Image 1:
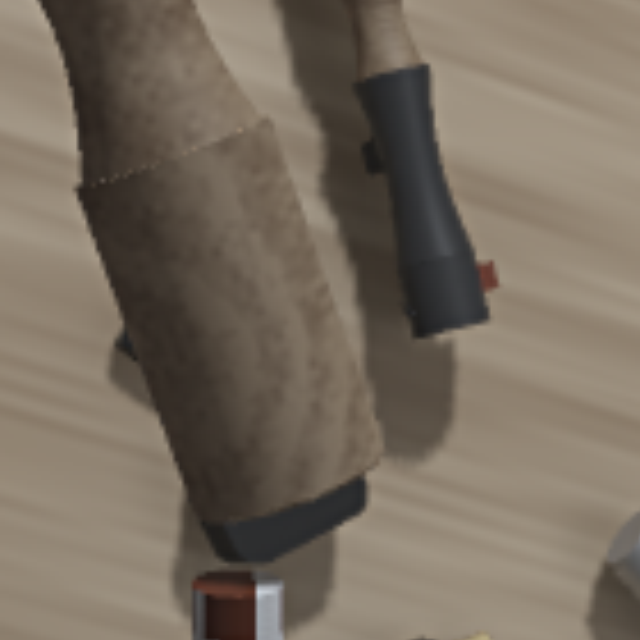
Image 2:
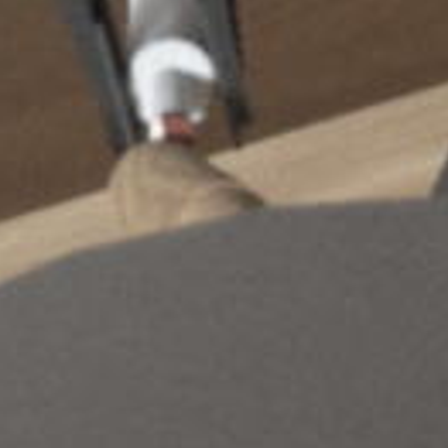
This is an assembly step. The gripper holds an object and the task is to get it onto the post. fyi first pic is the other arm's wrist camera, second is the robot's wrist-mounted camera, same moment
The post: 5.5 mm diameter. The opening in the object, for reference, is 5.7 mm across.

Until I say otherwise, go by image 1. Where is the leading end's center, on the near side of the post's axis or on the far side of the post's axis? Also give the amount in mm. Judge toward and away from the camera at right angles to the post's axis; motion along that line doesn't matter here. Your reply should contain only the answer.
4.3 mm to the far side

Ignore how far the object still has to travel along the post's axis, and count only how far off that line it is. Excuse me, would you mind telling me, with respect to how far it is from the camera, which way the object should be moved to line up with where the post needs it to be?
Nearer the camera
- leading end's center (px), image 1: (291, 485)
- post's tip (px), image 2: (173, 137)
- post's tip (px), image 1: (237, 583)
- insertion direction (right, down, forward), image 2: [-0.13, -0.17, 0.98]
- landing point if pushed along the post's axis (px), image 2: (155, 175)

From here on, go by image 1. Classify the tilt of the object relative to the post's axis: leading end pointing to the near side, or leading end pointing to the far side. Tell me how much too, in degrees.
3° to the near side

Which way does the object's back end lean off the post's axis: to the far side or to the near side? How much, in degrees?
3° to the far side
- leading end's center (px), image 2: (155, 187)
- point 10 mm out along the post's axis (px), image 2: (173, 160)
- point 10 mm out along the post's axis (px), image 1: (238, 418)

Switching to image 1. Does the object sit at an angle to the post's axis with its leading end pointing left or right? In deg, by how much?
20° right
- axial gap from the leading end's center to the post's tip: 4.8 mm
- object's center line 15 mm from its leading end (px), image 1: (207, 251)

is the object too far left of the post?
no
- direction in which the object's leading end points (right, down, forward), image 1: [0.34, 0.92, 0.21]
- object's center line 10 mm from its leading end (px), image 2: (185, 208)
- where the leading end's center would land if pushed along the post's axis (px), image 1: (290, 561)
